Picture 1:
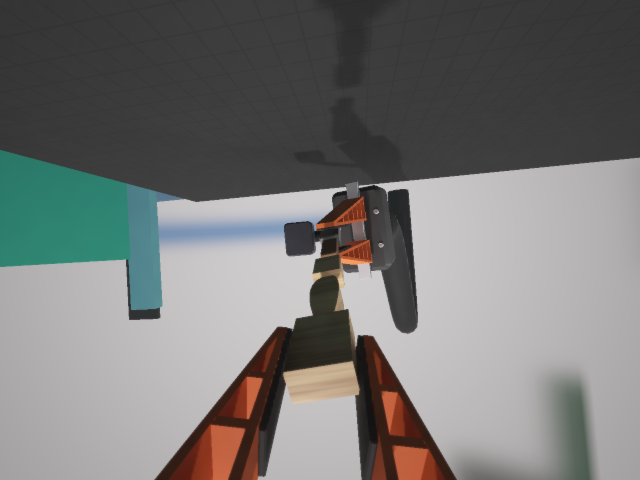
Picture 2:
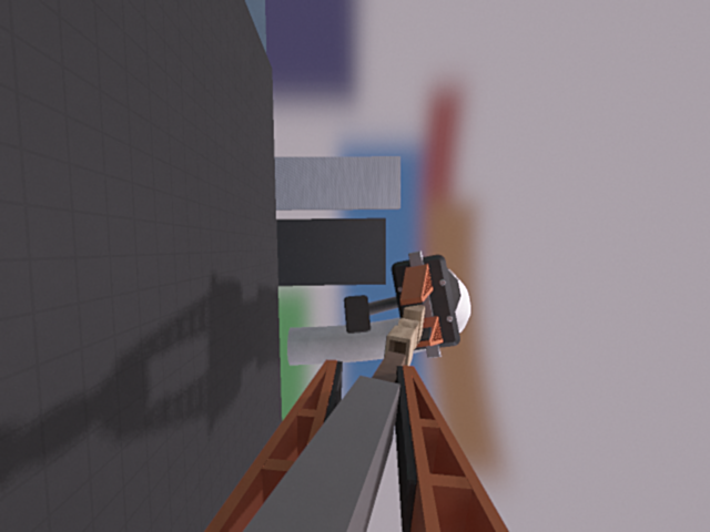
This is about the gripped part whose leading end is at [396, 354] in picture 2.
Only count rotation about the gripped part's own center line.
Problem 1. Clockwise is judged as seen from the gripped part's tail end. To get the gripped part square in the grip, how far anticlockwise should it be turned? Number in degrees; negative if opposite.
-18
